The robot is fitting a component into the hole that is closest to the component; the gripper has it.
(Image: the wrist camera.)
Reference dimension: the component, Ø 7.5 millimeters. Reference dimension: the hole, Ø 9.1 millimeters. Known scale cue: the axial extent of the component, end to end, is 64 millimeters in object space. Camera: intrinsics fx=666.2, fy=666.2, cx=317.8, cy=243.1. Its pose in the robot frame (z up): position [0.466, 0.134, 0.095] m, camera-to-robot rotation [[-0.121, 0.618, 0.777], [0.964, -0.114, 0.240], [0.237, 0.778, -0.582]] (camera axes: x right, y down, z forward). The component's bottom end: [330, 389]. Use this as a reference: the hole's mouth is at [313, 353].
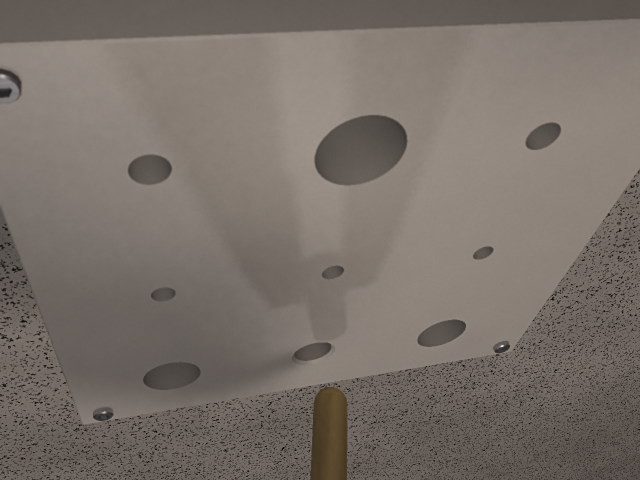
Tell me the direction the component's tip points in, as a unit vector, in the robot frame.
[0.06, 0.28, -0.96]
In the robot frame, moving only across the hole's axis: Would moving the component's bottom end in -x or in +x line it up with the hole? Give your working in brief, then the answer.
Move right ≈ -1.7 mm, along [-0.24, 0.97, 0.00]
Move away from the camera ≈ 3.4 mm, along [0.97, 0.24, 0.00]
x: -1.7 × -0.24 + 3.4 × 0.97 = 3.7 mm
Answer: +x
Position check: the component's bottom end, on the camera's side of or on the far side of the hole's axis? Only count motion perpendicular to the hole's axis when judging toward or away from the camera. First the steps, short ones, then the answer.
Tip at [330, 389], hole at [313, 353]
Gap along the axis ≈ 11.3 mm
Pushed straight in, it lands at [318, 345]
Its miss has a component of 6.6 px towards the camera
Scale that way ≈ 1.95 px/mm
Offset = 6.6 / 1.95 = 3.4 mm
Answer: camera's side
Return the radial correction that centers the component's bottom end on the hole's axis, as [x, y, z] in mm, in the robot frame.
[3.7, -0.8, 0.0]
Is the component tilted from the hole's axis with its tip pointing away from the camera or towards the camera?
away
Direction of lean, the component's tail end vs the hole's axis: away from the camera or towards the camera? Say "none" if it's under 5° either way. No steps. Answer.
towards
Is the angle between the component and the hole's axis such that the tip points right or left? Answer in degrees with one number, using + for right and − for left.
15
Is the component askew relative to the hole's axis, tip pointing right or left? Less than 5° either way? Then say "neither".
right
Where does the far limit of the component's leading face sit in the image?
[331, 393]
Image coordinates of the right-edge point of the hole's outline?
[332, 348]
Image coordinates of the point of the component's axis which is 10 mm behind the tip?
[329, 430]
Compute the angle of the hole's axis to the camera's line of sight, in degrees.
63
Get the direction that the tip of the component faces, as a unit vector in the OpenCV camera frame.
[0.03, -0.74, 0.67]
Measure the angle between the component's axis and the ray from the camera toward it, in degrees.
60
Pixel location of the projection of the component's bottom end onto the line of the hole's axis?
[325, 397]
